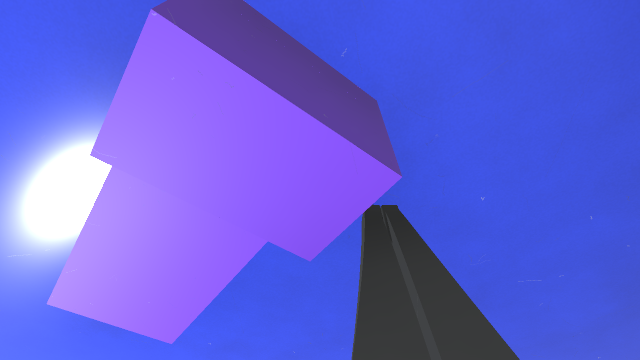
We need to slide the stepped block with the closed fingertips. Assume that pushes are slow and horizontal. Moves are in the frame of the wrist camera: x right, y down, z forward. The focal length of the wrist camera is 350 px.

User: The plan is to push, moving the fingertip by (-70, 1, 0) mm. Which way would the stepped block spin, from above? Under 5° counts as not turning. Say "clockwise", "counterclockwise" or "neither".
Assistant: clockwise

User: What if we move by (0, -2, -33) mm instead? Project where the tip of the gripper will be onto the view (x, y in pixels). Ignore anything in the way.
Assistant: (400, 220)
